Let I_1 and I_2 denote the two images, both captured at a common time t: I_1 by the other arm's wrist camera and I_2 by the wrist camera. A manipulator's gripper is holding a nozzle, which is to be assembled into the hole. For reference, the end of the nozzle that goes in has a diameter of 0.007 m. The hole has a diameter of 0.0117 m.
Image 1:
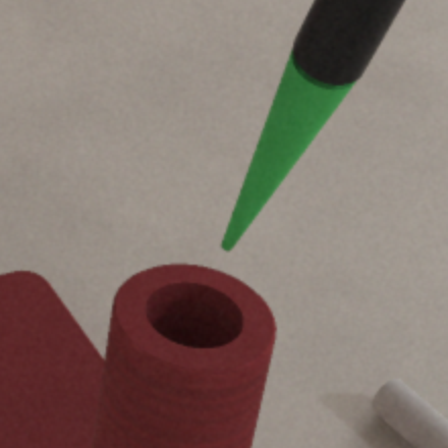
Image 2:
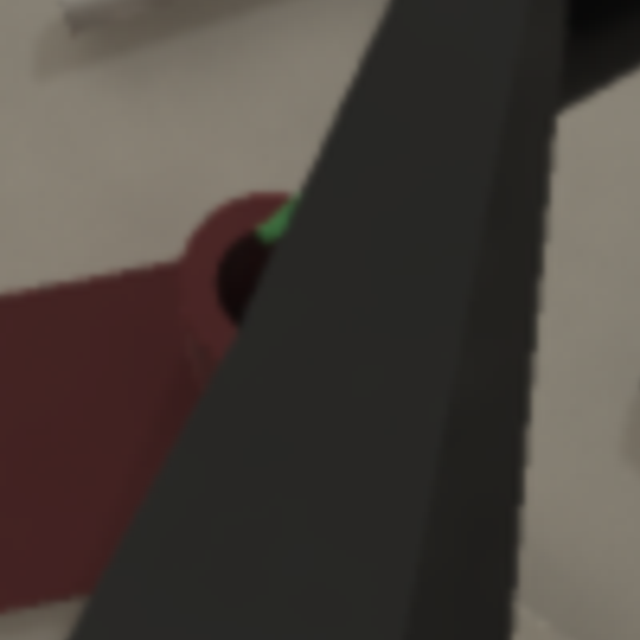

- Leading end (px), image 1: (226, 246)
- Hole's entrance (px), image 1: (194, 314)
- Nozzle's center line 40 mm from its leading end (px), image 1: (339, 36)
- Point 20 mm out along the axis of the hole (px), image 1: (218, 179)
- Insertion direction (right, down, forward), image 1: [-0.05, 0.84, 0.54]
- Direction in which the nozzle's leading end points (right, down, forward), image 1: [-0.12, 0.60, 0.79]
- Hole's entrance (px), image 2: (272, 283)
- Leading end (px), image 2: (266, 233)
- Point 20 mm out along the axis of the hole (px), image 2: (278, 237)
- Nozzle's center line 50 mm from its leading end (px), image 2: (549, 57)
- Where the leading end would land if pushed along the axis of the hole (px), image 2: (264, 255)
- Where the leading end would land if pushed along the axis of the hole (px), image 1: (215, 307)
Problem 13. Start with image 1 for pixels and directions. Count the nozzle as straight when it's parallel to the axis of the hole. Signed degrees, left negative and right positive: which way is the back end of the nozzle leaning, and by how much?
+10°
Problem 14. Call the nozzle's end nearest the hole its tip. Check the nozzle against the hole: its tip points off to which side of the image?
Left
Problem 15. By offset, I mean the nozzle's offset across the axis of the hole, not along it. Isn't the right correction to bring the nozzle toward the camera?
Yes
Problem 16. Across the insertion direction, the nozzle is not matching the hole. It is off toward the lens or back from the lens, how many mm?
Back from the lens, 2.0 mm.
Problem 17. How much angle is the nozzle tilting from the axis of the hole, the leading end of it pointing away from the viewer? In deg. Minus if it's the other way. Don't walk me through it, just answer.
19
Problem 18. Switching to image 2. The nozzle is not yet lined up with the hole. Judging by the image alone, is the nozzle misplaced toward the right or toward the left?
Toward the left
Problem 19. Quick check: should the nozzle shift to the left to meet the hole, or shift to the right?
It should shift to the right.
